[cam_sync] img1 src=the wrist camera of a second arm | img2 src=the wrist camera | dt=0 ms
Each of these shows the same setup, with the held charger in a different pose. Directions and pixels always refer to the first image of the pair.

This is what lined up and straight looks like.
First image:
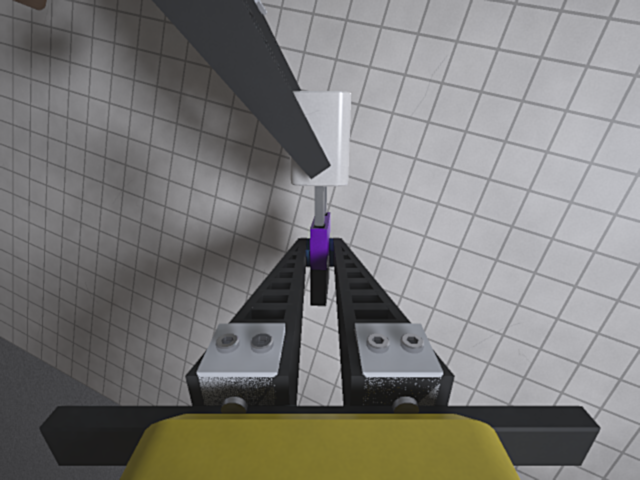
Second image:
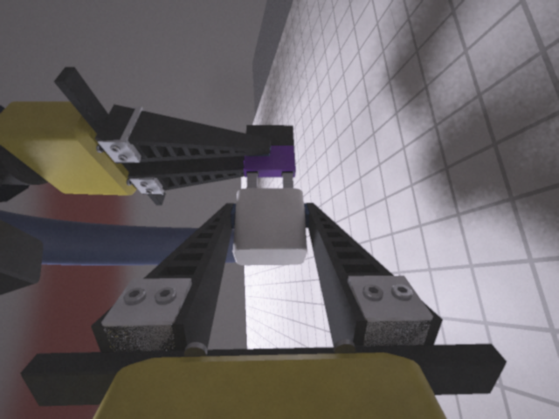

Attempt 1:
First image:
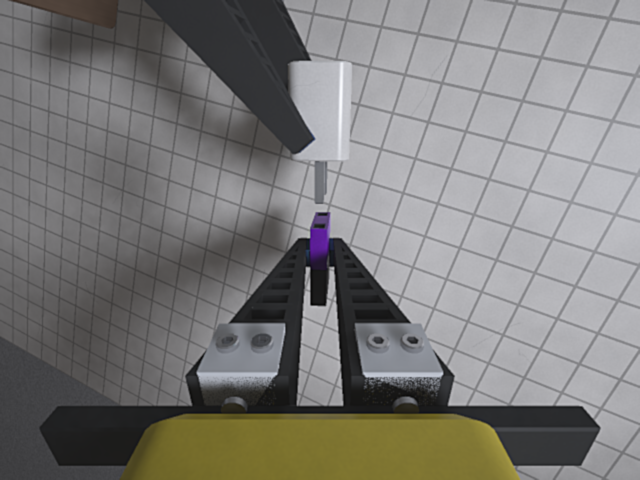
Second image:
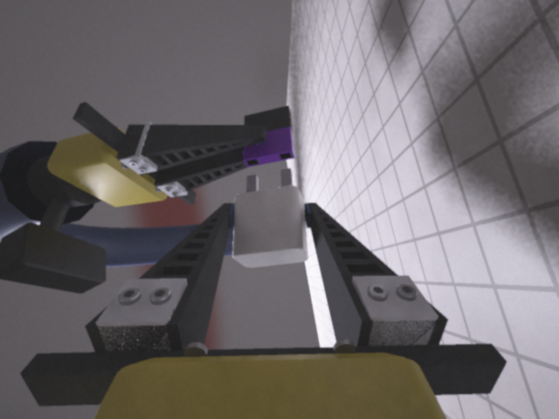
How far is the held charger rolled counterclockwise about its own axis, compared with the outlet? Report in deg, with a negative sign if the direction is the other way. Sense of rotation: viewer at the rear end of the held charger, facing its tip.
0.0

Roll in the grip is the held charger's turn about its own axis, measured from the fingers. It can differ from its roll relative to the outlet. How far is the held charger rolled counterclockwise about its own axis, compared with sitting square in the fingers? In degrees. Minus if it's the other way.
16.2

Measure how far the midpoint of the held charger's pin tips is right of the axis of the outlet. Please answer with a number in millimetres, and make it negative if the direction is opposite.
0.0

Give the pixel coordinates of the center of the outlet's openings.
(321, 219)

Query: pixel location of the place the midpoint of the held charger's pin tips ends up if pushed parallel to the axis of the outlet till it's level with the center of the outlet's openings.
(321, 219)

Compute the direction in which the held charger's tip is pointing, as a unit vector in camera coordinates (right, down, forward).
[0.00, 0.95, 0.32]

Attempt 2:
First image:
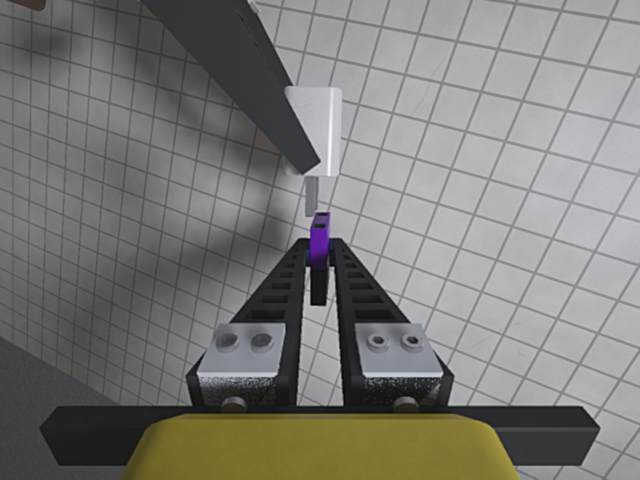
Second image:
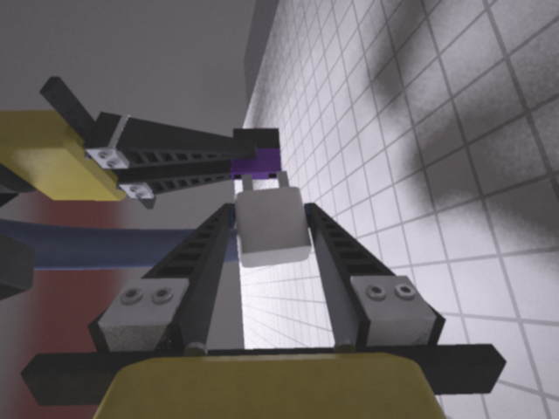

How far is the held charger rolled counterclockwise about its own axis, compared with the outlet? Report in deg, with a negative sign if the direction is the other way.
0.0

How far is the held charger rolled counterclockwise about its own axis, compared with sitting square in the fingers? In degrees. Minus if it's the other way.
-0.1

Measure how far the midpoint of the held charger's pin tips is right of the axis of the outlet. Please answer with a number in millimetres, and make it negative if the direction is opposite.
-4.5

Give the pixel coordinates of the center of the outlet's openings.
(321, 219)

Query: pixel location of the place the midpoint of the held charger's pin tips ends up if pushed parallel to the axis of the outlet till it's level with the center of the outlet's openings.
(312, 217)

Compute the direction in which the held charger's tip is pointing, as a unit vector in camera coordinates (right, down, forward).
[-0.03, 0.97, 0.24]
